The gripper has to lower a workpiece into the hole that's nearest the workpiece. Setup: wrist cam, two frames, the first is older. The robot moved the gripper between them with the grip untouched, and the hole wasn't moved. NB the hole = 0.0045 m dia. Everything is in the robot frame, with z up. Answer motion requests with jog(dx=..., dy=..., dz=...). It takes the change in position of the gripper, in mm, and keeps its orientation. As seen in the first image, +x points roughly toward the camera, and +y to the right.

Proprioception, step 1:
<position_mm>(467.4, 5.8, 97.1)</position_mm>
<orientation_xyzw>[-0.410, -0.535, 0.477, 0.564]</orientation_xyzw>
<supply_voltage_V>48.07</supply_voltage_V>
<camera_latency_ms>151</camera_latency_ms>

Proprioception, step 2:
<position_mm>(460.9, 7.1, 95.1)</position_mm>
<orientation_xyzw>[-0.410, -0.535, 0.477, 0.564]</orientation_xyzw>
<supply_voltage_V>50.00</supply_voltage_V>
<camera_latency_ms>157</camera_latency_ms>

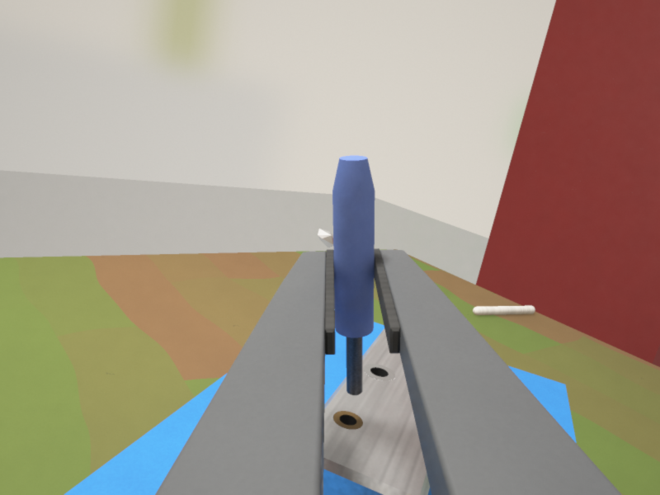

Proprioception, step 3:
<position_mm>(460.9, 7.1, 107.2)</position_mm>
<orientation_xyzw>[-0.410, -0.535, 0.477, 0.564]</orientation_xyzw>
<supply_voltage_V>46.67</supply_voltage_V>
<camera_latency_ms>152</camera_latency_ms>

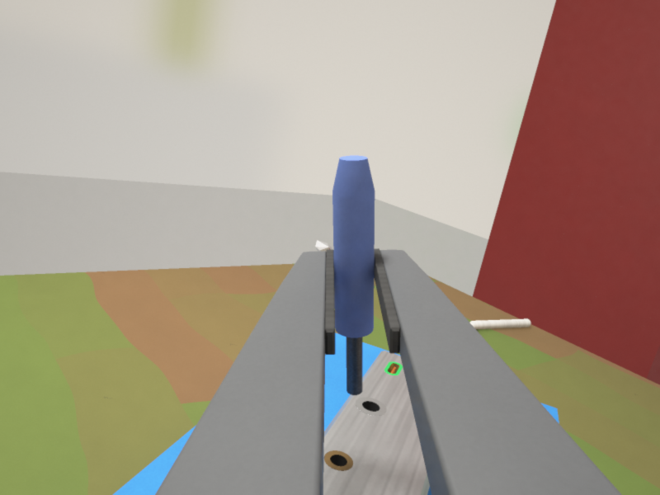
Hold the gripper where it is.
jog(dx=0.0, dy=0.0, dz=0.0)

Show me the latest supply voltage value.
46.67 V

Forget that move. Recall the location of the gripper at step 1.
(467.4, 5.8, 97.1)
